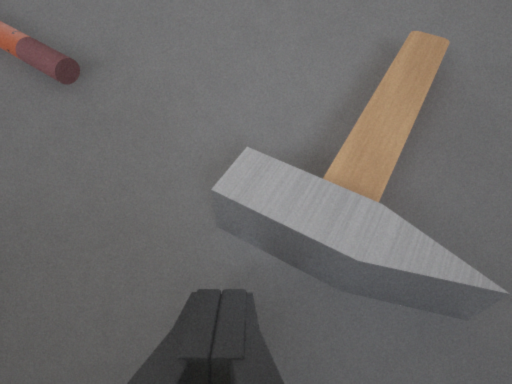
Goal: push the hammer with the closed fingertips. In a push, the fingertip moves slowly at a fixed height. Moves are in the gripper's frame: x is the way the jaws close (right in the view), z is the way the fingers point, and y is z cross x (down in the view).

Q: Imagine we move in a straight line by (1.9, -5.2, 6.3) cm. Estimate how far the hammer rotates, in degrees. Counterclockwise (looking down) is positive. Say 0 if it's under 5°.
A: -47
